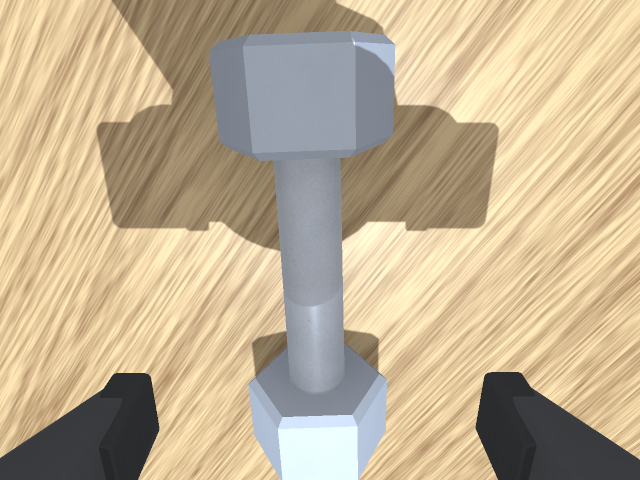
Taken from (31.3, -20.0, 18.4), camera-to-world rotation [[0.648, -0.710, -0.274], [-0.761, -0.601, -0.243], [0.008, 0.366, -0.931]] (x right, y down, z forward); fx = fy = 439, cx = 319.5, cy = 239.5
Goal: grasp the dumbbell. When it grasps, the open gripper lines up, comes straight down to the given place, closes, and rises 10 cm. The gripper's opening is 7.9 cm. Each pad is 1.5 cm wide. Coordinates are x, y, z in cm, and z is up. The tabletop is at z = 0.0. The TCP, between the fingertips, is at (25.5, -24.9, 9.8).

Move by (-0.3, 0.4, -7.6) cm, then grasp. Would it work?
Yes.

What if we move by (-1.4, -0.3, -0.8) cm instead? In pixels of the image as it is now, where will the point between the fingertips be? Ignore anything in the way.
(293, 419)
